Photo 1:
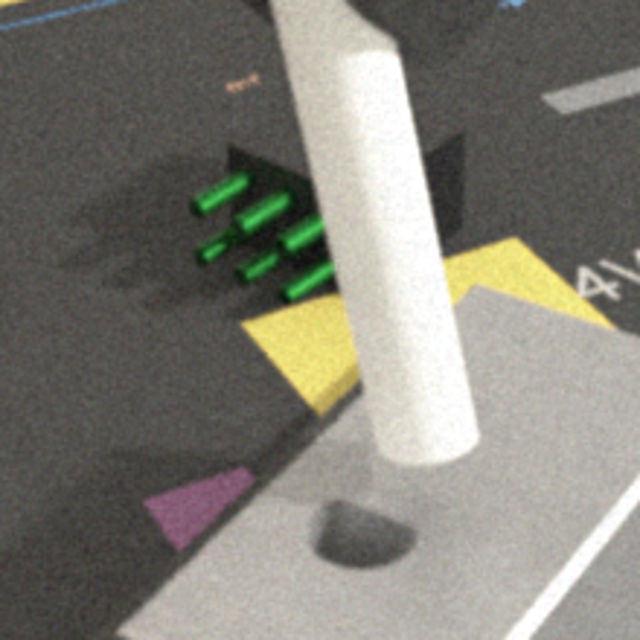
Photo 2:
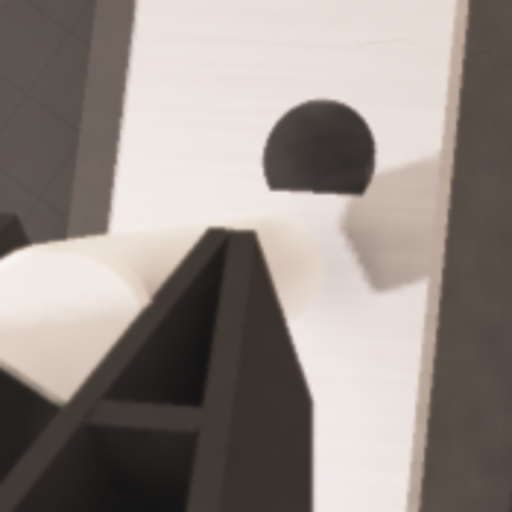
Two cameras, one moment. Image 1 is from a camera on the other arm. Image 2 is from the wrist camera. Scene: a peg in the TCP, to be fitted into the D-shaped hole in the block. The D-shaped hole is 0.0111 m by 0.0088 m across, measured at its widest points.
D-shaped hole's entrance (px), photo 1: (361, 532)
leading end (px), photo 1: (431, 440)
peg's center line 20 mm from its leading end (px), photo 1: (390, 257)
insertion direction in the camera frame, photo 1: [0.03, 0.75, 0.66]
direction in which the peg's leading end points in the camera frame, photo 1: [0.23, 0.84, 0.49]
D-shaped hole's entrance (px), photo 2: (319, 158)
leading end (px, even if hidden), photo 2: (263, 270)
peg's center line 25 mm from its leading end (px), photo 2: (193, 293)
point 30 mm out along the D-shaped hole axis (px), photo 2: (142, 133)
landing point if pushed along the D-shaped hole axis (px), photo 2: (289, 270)
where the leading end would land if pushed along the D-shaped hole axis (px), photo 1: (430, 479)
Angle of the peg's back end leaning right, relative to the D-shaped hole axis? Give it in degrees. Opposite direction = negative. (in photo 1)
-12
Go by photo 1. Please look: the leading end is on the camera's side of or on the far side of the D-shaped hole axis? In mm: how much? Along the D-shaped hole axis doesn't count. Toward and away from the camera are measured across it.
8.1 mm to the far side
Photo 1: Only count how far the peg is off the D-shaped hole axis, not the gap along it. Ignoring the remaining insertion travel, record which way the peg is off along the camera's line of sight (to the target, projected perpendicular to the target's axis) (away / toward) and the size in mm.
Away, 8.1 mm
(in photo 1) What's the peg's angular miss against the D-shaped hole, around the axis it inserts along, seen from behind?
31 degrees clockwise
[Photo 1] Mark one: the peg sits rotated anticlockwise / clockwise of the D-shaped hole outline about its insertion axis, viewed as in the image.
clockwise
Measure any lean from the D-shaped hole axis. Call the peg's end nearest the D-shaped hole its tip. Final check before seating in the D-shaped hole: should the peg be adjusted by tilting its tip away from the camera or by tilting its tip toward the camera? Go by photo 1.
It should be adjusted by tilting its tip 10° away from the camera.
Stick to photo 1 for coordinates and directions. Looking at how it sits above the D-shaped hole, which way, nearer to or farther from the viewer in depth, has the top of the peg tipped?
Away from the viewer
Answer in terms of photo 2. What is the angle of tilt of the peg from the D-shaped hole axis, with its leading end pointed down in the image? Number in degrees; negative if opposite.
-3
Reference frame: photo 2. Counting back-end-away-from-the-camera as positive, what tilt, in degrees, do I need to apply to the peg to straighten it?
16 degrees
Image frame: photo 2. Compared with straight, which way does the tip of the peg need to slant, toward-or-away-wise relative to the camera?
Toward the camera
